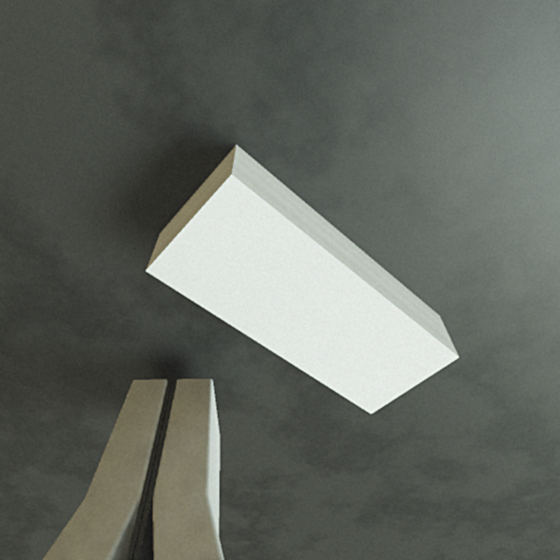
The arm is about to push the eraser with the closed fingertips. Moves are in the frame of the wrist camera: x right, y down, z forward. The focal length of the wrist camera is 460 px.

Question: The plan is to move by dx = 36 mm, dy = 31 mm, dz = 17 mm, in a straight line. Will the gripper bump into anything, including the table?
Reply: No.

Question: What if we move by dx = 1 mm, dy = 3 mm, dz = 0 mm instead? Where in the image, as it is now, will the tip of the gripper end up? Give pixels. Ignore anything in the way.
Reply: (184, 424)
